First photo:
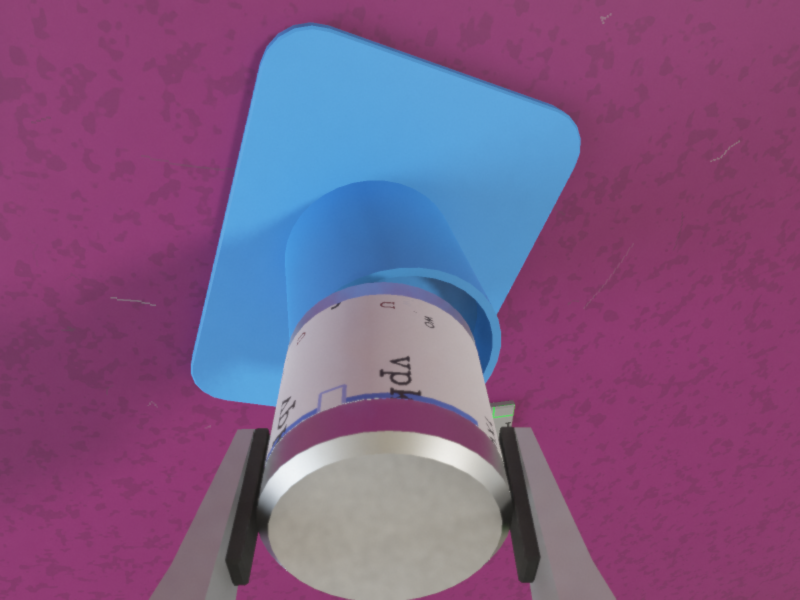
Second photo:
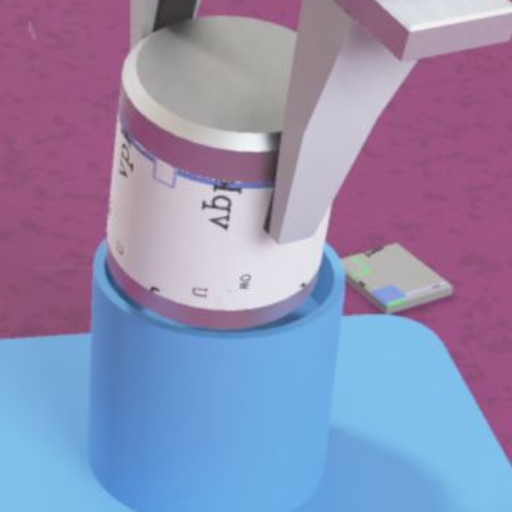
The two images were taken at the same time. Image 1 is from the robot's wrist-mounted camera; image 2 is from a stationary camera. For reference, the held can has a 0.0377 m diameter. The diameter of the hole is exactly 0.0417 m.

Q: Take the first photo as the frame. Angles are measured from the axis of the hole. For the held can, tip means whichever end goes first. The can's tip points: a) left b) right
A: b
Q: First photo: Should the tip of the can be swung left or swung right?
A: It should be swung left.
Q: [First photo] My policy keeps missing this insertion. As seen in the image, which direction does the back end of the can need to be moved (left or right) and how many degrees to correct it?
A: Right, 8 degrees
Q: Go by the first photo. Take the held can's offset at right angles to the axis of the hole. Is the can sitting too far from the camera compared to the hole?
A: No
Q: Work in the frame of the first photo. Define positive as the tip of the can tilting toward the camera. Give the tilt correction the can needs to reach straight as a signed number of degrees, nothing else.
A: 4
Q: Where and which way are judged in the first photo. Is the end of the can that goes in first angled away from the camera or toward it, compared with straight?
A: away
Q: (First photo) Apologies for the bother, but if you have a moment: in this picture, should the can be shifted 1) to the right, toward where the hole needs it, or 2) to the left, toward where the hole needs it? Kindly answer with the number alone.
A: 1
